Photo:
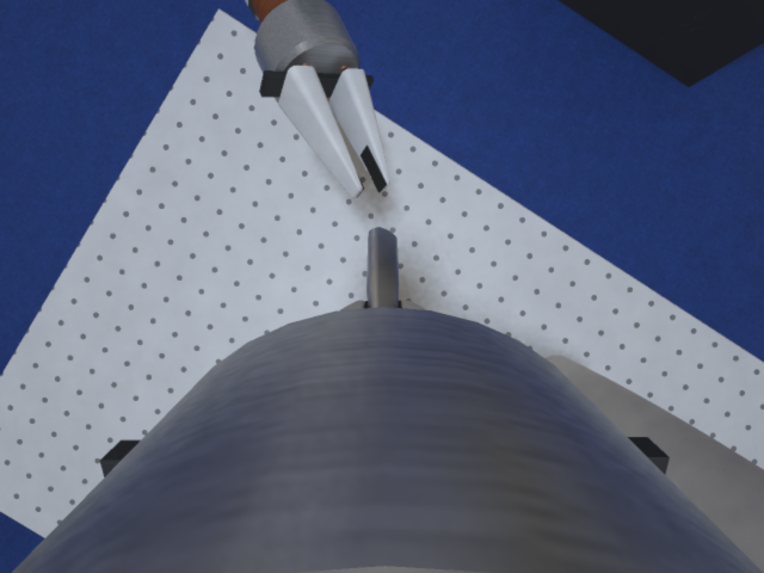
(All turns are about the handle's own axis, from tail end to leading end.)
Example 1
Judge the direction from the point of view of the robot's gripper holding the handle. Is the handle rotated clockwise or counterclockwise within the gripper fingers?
clockwise
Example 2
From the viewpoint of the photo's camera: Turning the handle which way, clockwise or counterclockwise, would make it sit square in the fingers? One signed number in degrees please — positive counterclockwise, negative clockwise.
+29
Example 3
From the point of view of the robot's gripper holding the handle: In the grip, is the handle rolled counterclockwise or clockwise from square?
clockwise
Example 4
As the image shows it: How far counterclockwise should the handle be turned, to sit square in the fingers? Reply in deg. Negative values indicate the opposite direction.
+29
